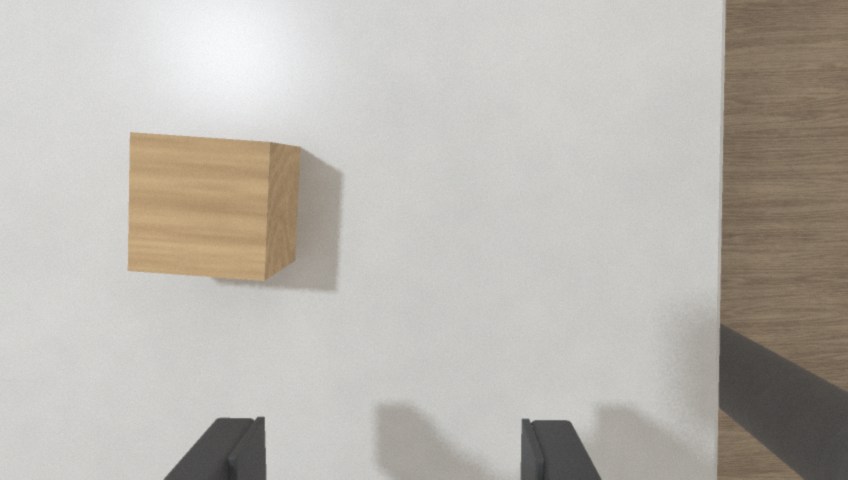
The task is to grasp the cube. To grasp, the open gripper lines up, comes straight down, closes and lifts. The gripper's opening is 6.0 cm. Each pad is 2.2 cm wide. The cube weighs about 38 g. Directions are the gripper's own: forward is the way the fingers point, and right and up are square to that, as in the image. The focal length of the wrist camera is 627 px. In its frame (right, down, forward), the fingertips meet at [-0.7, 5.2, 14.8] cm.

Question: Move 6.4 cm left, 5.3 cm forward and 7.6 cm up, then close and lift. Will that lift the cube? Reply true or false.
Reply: true

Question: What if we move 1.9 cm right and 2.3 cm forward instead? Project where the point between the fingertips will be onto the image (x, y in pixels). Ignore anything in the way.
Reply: [468, 423]
